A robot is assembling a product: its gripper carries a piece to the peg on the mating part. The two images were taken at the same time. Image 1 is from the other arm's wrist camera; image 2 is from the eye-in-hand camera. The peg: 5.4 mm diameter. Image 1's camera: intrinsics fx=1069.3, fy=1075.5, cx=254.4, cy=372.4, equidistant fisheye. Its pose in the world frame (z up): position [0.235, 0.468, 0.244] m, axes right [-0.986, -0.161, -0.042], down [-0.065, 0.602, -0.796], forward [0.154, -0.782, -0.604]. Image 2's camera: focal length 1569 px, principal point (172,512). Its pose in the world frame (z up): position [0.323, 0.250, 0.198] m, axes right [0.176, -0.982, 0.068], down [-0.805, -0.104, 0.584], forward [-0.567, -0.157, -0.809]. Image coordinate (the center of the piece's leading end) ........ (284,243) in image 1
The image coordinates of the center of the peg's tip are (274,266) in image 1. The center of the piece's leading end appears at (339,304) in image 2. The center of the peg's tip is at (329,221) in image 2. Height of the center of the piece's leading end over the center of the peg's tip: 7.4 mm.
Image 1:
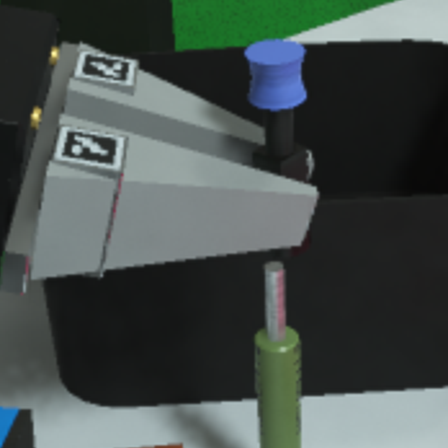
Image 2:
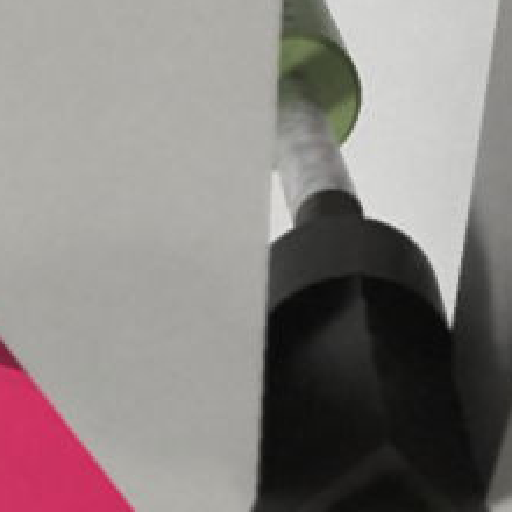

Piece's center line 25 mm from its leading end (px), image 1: (280,163)
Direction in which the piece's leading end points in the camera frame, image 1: [0.06, 0.74, 0.67]
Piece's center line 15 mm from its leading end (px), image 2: (356,413)
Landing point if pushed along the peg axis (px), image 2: (324,258)
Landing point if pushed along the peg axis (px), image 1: (285,266)
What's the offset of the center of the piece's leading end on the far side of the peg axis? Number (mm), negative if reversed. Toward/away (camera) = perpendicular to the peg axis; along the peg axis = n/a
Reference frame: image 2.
2.8
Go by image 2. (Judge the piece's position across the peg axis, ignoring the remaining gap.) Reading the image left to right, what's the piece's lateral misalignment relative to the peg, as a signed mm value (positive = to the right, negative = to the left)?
-1.2 mm
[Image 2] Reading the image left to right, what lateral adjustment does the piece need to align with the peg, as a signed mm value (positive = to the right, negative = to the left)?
+1.2 mm
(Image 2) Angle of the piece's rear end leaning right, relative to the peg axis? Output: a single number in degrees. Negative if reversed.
-4
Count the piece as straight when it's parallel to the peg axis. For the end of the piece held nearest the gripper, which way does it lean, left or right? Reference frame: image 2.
left
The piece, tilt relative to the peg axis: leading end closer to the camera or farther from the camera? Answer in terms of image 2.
Farther
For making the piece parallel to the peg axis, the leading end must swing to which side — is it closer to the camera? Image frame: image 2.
Yes
